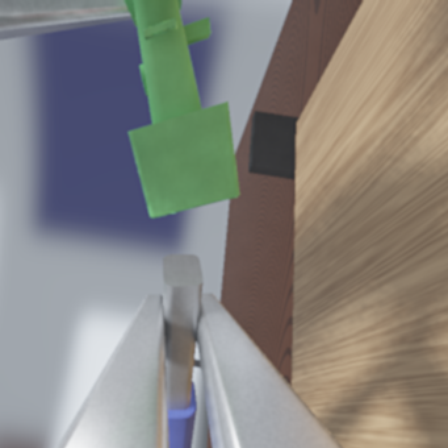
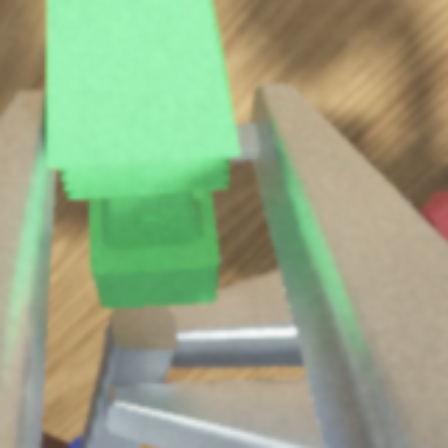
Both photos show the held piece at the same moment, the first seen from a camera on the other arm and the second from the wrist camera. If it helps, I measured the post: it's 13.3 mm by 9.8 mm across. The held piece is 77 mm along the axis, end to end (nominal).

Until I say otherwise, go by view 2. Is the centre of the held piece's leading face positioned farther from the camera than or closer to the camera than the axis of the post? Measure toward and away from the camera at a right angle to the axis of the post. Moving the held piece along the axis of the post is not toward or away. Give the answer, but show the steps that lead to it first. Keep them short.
View 2: leading end at (156, 262), post at (144, 327)
View 1: leading end at (192, 196), post at (182, 269)
Let g be the gap along the axis, d the offset away from view 2's camera, and s the offset to the right in view 2
s ≈ -1.5 mm
In view 2 it looks 11.8 mm out along the axis: 0.59 g + 0.81 d + 0.01 s = 11.8
In view 1 it looks 15.6 mm out along the axis: 0.8 g - 0.14 d - 0.59 s = 15.6
Solving: g = 18.6 mm, d = 1.1 mm
Answer: Farther
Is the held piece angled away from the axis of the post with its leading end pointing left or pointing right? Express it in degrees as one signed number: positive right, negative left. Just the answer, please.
+9
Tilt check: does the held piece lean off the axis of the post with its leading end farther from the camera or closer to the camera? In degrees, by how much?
17° farther
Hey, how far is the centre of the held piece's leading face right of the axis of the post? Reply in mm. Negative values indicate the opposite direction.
-1.5
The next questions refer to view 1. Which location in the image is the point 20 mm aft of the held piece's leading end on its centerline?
(171, 88)
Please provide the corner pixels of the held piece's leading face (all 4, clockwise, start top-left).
(156, 197), (226, 178), (240, 196), (150, 219)
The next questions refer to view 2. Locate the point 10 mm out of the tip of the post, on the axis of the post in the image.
(153, 297)
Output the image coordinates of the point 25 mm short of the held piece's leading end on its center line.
(148, 193)
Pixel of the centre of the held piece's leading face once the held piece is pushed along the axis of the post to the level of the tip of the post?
(139, 321)
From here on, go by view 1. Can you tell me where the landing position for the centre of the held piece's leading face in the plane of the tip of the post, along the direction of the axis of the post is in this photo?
(187, 266)
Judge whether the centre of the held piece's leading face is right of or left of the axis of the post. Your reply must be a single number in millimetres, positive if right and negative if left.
+1.4
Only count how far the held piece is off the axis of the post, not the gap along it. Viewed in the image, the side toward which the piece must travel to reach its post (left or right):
Left
